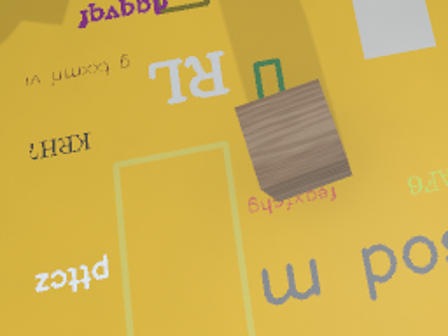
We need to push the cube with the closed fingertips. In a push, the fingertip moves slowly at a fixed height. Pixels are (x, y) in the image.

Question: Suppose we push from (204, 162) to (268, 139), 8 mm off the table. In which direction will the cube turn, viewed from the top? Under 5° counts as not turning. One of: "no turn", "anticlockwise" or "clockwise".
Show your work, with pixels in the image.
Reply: In the image, it goes mostly right.
The center of mass is at (297, 143). Projected to the push's height, it's at (300, 147).
The push's line passes above the center of mass.
Pushing right, above the center of mass, turns it clockwise.
Answer: clockwise
